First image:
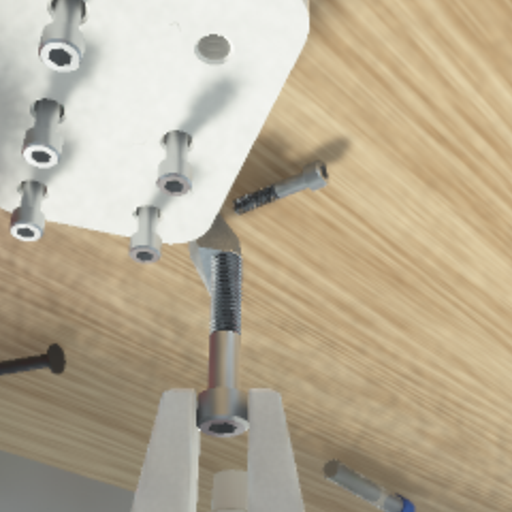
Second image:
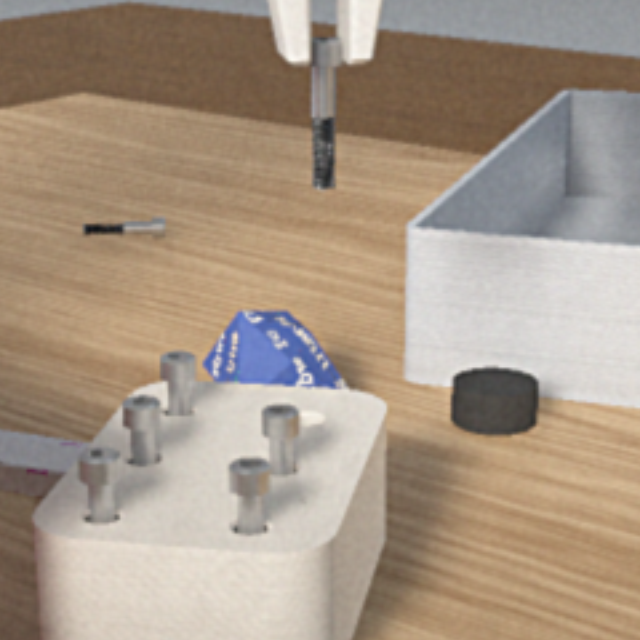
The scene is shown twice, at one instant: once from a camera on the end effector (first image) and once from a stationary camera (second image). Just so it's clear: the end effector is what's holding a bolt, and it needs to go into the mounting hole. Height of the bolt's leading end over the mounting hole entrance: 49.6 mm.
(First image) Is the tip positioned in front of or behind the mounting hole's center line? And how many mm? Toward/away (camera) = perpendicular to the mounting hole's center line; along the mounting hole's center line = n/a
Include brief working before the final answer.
The first image: tip at [227, 258], mounting hole at [214, 49]
The second image: tip at [323, 187], mounting hole at [307, 418]
Let g be the gap along the axis, d the offset away from the first image's camera, and s the offset to the right in the first image
s ≈ 3.7 mm
In the first image it looks 32.3 mm out along the axis: 0.67 g + 0.74 d - 0.01 s = 32.3
In the second image it looks 47.0 mm out along the axis: 0.93 g - 0.35 d + 0.03 s = 47.0
Solving: g = 49.9 mm, d = -1.5 mm
=> In front, 1.5 mm
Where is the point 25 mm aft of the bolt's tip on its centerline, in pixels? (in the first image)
[223, 398]
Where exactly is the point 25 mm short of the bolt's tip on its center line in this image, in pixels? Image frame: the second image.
[323, 64]
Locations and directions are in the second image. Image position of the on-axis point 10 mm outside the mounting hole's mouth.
[307, 373]
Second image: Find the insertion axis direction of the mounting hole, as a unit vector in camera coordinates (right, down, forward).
[0.00, 0.94, 0.35]
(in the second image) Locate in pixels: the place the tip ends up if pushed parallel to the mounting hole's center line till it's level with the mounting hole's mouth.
[323, 415]
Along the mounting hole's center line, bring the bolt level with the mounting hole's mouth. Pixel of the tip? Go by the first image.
[233, 44]
